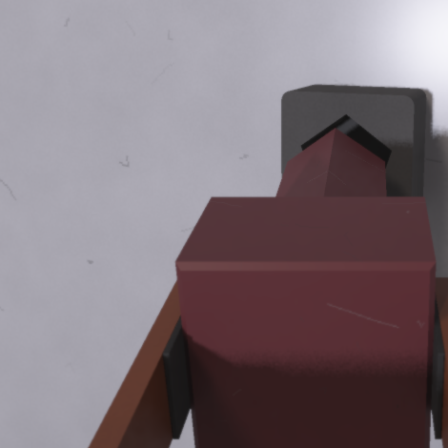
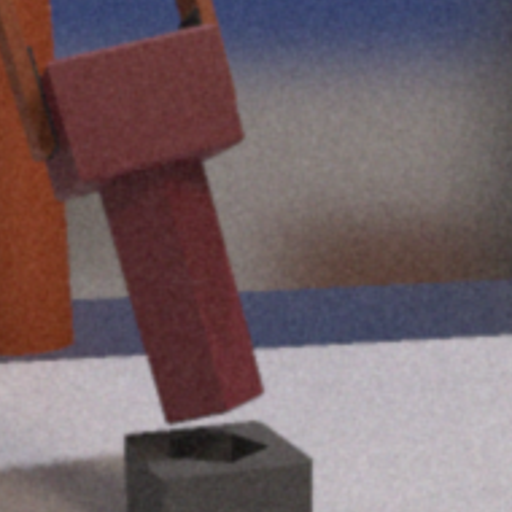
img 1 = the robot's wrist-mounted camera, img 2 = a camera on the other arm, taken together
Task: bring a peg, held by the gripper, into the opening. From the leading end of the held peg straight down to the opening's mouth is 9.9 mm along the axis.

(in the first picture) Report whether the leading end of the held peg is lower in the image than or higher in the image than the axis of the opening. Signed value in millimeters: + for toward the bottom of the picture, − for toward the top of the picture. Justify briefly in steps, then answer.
Leading end at (336, 175), opening at (345, 163)
Gap along the axis ≈ 9.9 mm
Pushed straight in, it lands at (345, 168)
Its miss has a component of 5.5 px toward the bottom of the picture
Scale that way ≈ 3.28 px/mm
Offset = 5.5 / 3.28 = 1.7 mm
So: 1.7

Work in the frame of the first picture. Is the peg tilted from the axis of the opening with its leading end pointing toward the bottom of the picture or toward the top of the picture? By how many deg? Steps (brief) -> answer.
Leading end at (336, 175)
50 mm back along its center line: (324, 260)
If it were straight, that would be at (275, 222)
The difference has a component of 37.0 px toward the bottom of the picture
At about 4.47 px/mm, that's 37.0 / 4.47 = 8.3 mm
Its tail end leans asin(8.3 / 50) = 10° that way, so its leading end points toward the top of the picture
So: Up, 10 deg

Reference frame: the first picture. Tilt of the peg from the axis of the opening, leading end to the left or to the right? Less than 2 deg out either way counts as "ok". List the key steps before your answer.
Leading end at (336, 175)
50 mm back along its center line: (324, 260)
If it were straight, that would be at (275, 222)
The difference has a component of 46.1 px to the right
At about 4.44 px/mm, that's 46.1 / 4.44 = 10.4 mm
Its tail end leans asin(10.4 / 50) = 12° that way, so its leading end points to the left
So: Left
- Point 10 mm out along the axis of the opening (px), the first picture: (336, 169)
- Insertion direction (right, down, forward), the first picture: [0.21, -0.16, 0.96]
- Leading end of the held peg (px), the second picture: (211, 409)
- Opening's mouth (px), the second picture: (214, 447)
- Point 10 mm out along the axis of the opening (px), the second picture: (213, 410)
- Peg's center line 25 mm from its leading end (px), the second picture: (185, 315)
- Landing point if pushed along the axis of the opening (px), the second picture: (212, 445)
